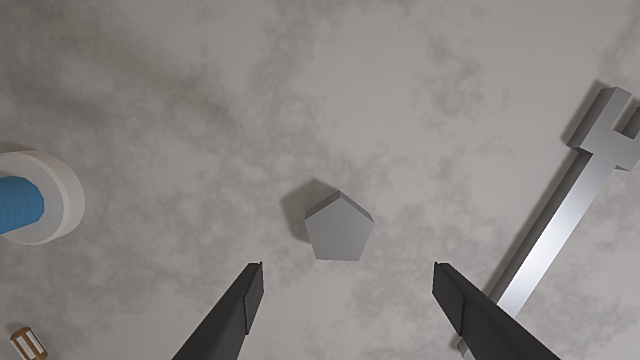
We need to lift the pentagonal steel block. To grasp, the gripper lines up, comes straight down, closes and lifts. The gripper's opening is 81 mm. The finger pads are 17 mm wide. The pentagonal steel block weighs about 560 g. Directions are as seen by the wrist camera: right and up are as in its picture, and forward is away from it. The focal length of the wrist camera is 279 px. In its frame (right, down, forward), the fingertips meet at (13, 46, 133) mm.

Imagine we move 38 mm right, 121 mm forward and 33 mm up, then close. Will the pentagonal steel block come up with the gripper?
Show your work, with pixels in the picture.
Open fingertips: (331, 195) and (420, 194)
Their height above the table: 16 mm
Way in: a finger hits the pentagonal steel block at (330, 207).
Answer: No.
